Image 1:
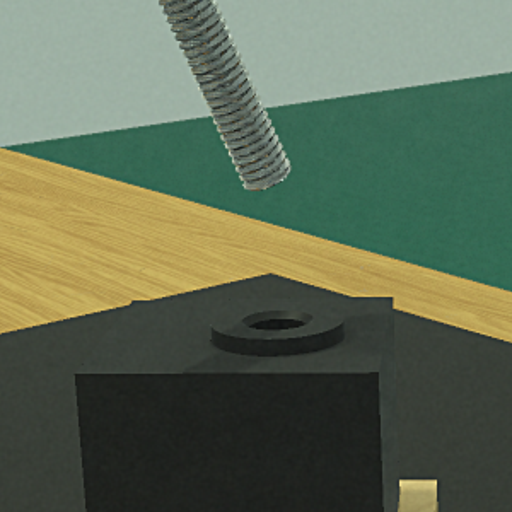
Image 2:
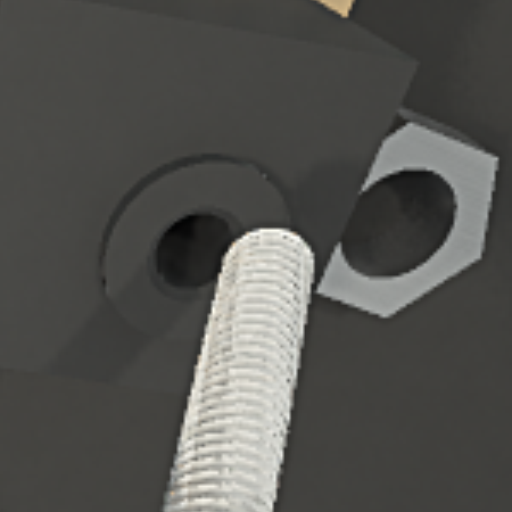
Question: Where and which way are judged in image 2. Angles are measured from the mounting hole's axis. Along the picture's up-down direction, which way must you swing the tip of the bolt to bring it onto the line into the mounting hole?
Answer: Downward
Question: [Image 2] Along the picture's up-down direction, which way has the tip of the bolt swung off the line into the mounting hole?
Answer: Upward
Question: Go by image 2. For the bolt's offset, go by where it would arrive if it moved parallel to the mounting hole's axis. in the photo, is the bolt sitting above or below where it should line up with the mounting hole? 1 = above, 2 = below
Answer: 1
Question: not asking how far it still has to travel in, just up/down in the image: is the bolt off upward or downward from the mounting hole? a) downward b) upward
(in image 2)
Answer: b
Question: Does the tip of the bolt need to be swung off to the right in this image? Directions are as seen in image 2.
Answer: No.
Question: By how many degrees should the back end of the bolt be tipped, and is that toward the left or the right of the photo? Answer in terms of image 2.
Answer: 19.9°, toward the right.
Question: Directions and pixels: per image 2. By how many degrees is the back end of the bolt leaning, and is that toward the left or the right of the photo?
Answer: 19.9°, toward the left.
